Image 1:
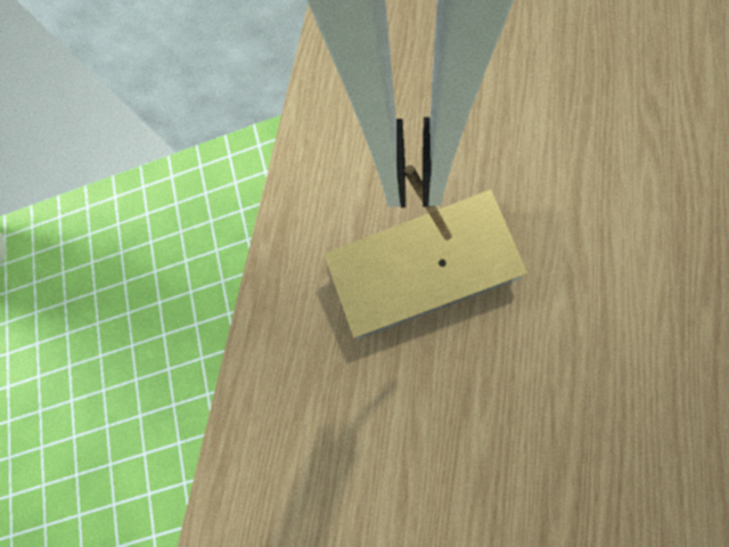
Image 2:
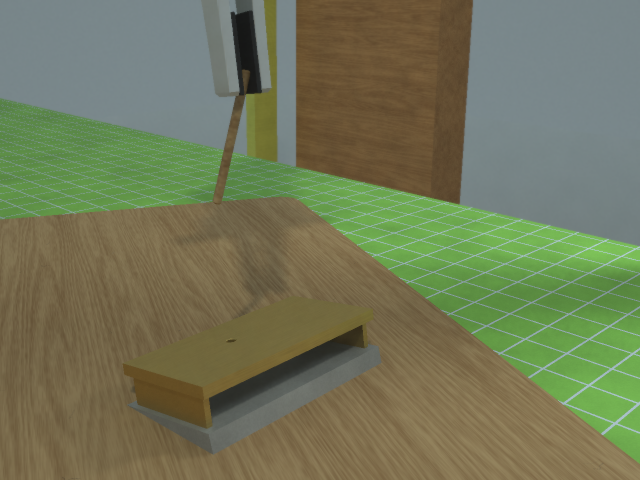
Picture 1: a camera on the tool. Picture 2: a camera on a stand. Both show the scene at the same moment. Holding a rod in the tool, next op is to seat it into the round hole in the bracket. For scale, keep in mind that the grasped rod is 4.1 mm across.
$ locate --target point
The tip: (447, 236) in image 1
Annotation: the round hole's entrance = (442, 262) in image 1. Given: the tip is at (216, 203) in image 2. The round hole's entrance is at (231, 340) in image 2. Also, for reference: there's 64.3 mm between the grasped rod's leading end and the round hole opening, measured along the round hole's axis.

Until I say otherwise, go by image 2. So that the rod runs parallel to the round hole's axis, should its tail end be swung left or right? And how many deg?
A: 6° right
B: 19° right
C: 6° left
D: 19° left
D

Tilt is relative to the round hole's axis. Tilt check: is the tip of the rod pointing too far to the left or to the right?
left

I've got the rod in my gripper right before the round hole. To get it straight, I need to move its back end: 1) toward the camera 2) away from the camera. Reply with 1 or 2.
2
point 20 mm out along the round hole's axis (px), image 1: (444, 256)
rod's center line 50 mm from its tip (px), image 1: (416, 183)
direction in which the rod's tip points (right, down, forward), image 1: [0.39, 0.33, 0.86]
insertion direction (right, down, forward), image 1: [0.12, 0.15, 0.98]
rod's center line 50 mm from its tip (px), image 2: (241, 92)
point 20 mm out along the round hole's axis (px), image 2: (225, 298)
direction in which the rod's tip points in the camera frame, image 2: [-0.24, 0.94, 0.24]
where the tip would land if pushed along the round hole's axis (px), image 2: (234, 340)
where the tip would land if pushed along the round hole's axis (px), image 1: (440, 260)
